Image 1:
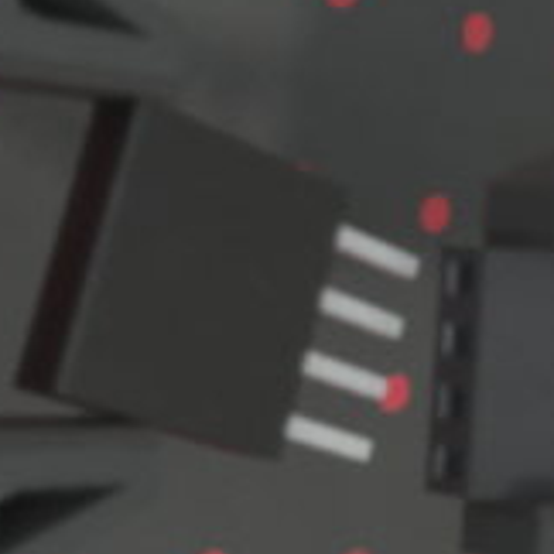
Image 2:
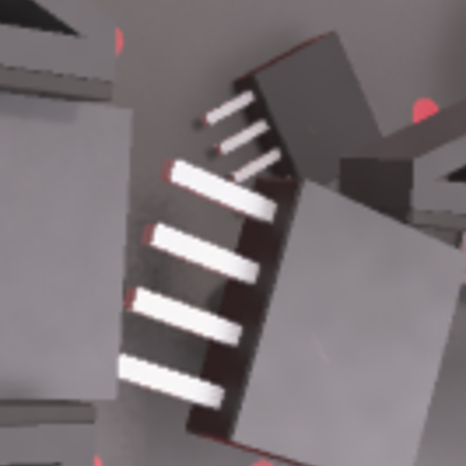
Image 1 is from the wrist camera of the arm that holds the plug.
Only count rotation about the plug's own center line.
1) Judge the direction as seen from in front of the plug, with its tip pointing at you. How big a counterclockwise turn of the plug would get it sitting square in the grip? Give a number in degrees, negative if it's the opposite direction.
0
